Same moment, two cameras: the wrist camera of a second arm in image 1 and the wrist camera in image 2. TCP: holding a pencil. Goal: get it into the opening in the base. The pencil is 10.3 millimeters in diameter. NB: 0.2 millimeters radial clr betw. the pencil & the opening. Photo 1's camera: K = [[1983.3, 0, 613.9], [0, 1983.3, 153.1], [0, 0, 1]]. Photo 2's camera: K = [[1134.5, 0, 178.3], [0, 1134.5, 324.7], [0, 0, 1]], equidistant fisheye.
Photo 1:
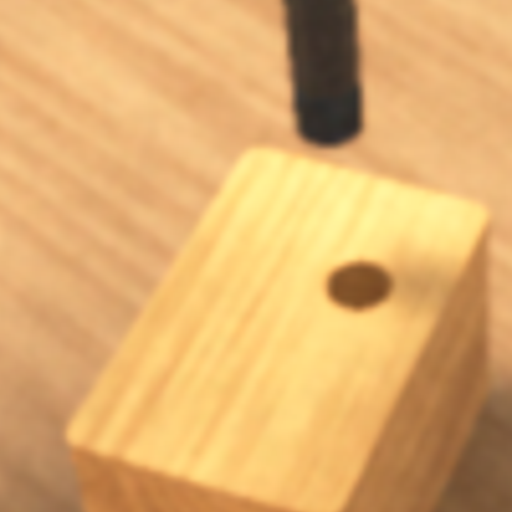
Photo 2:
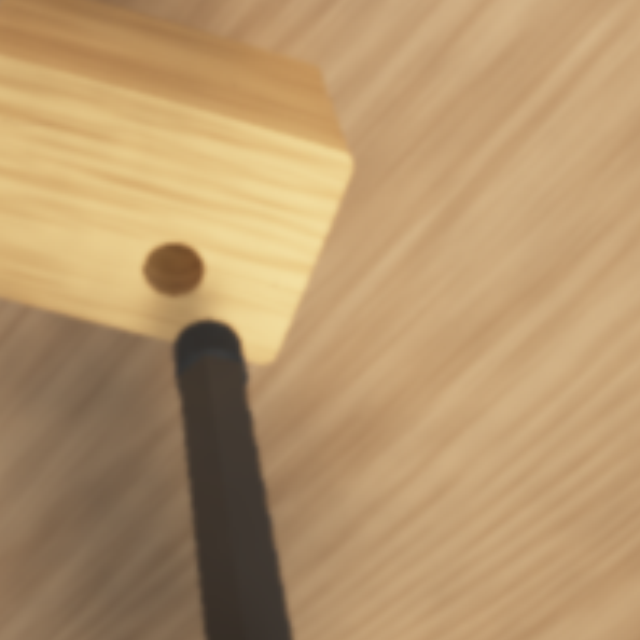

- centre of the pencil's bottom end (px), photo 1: [330, 130]
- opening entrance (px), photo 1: [359, 285]
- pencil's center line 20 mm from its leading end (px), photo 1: [321, 23]
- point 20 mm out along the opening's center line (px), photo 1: [352, 197]
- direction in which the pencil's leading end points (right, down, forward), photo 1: [-0.03, 0.75, 0.67]
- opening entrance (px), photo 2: [173, 269]
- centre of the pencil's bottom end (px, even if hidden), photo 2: [207, 345]
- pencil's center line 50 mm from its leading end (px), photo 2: [242, 586]
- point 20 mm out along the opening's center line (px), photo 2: [173, 332]
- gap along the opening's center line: 0.0289 m
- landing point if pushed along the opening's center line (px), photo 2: [203, 252]
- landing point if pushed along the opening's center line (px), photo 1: [341, 260]
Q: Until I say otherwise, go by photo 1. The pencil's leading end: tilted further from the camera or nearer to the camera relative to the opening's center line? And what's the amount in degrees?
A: nearer, 3°
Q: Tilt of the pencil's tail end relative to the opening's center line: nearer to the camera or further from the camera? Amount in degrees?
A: further, 3°
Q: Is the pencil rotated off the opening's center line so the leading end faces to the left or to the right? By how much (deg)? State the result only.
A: 0°
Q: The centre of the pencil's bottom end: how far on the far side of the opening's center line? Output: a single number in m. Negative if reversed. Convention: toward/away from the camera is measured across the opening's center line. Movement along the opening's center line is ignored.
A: 0.0055
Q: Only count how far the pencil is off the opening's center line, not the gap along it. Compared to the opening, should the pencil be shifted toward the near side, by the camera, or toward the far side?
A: Toward the near side, 5.5 mm.
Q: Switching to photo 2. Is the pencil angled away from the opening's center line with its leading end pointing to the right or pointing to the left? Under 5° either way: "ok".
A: ok
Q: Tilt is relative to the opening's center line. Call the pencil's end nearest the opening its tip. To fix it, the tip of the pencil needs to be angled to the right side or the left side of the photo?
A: It needs to be angled to the right side.
